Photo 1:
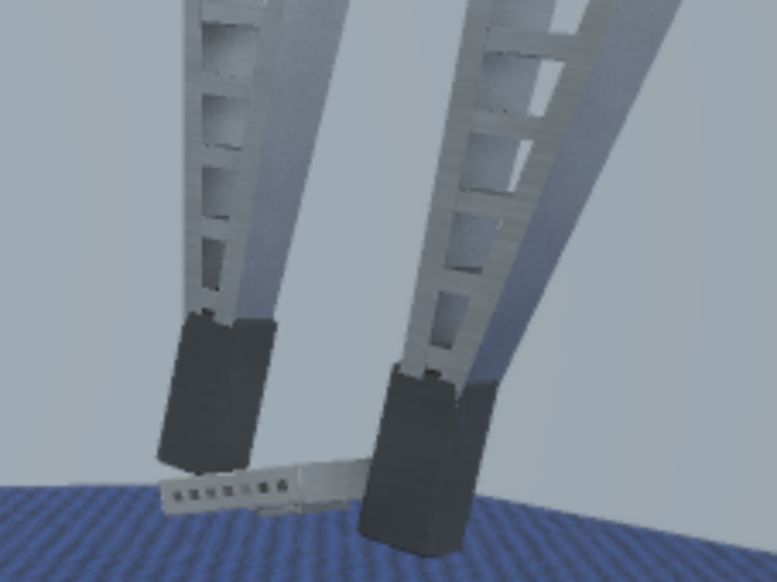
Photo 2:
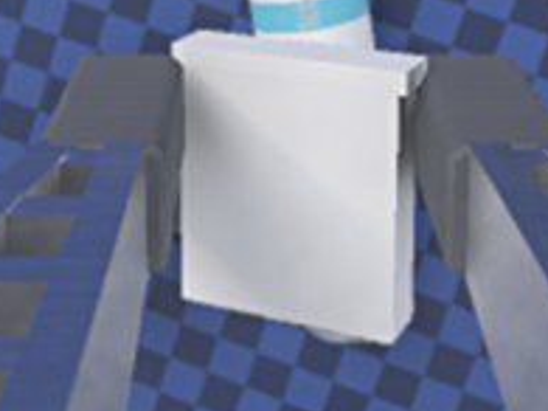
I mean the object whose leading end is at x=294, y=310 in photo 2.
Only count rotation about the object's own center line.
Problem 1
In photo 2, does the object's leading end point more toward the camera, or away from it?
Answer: away
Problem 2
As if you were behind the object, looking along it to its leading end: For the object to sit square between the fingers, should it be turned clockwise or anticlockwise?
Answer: anticlockwise
